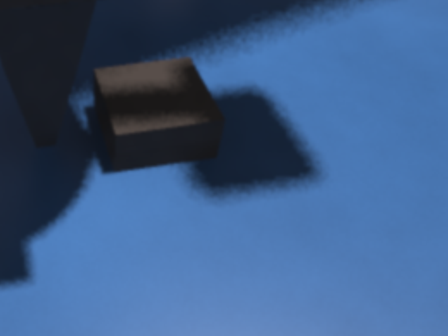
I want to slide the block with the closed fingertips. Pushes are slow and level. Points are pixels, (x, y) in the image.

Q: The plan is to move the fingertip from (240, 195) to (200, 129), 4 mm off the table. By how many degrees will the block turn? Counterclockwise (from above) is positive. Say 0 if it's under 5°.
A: 33
